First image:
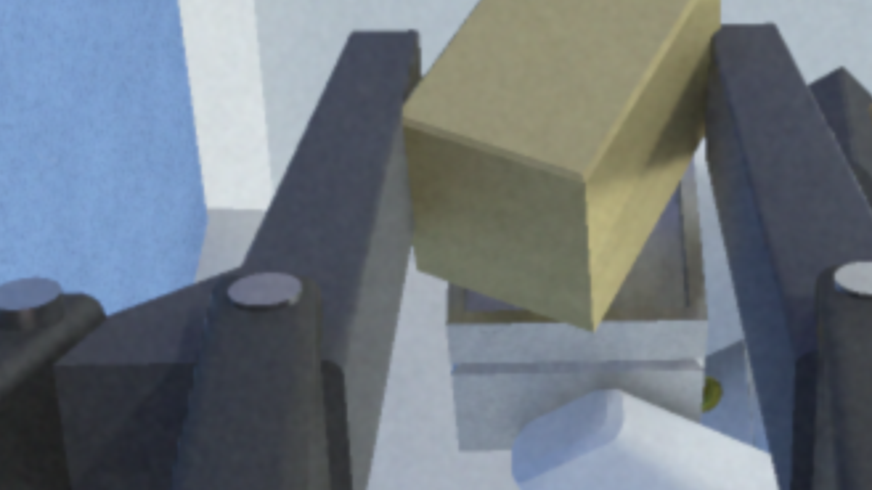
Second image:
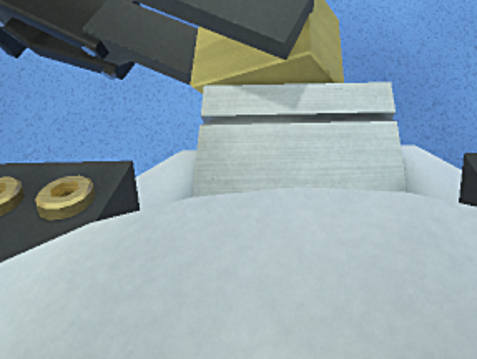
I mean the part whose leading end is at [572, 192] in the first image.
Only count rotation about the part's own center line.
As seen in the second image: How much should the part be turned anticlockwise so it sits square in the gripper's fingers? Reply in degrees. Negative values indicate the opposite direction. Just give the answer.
-26
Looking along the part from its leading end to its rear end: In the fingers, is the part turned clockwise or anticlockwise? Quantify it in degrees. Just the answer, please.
Anticlockwise, 26°
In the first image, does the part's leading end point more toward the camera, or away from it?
Away
